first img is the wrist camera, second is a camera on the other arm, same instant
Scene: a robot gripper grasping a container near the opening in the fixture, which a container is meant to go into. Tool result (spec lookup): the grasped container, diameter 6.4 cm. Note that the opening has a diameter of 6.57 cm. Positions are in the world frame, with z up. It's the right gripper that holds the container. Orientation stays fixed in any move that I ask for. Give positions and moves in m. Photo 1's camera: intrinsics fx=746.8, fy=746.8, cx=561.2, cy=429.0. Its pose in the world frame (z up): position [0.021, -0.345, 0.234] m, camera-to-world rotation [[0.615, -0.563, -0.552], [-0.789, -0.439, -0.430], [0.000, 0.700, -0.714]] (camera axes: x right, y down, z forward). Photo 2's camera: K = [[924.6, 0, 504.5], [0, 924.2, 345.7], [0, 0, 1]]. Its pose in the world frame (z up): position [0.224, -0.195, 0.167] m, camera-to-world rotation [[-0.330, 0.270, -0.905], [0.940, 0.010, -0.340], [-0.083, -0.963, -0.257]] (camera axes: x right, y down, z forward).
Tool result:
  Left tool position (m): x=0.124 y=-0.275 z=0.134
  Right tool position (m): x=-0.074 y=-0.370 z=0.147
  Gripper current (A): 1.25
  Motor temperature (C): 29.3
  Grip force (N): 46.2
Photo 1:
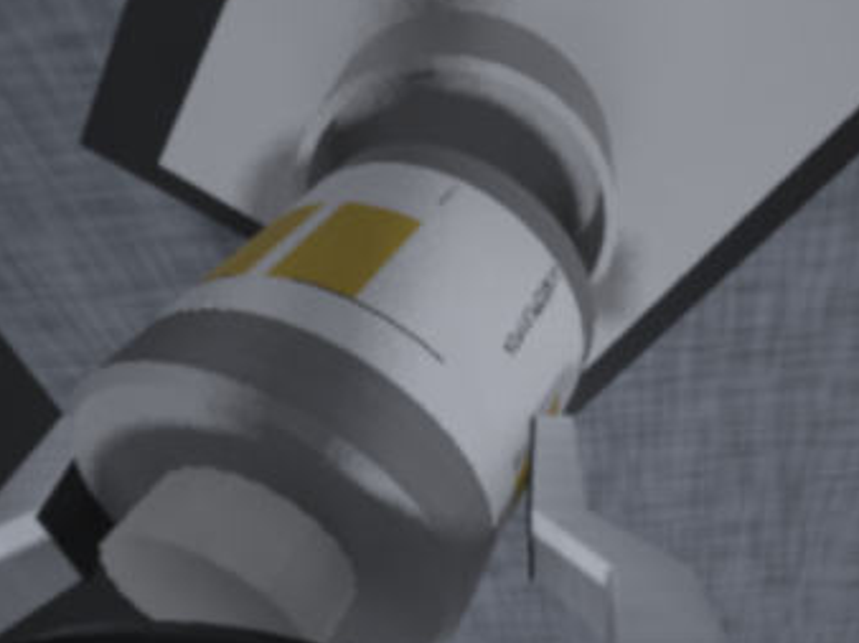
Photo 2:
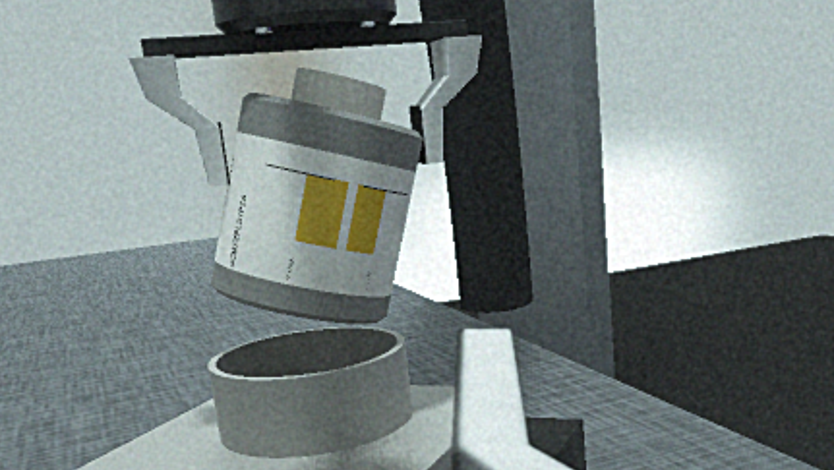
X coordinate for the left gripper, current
0.124 m
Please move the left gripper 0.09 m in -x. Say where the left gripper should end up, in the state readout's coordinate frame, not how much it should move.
x=0.034 y=-0.275 z=0.134
